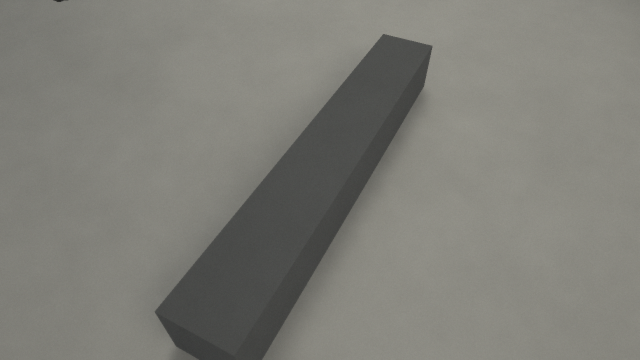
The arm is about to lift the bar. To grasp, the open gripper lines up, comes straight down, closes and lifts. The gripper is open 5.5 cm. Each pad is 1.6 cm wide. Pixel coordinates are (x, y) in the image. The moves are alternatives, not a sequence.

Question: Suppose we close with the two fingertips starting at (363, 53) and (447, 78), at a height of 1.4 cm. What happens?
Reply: It's held firmly, and lifts cleanly.

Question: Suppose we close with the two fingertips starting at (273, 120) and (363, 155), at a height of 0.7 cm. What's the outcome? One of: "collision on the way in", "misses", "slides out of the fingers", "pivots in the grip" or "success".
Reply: collision on the way in

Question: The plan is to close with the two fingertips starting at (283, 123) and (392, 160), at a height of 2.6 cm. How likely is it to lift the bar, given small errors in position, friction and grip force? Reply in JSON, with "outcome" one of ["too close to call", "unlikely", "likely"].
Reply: {"outcome": "too close to call"}

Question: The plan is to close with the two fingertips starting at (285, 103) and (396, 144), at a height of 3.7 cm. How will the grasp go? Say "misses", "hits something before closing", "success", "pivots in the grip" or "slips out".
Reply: misses

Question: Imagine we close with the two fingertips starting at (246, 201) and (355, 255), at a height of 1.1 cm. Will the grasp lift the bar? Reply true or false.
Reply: true

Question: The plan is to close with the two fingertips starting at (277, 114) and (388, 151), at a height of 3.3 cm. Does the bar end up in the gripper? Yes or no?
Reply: No
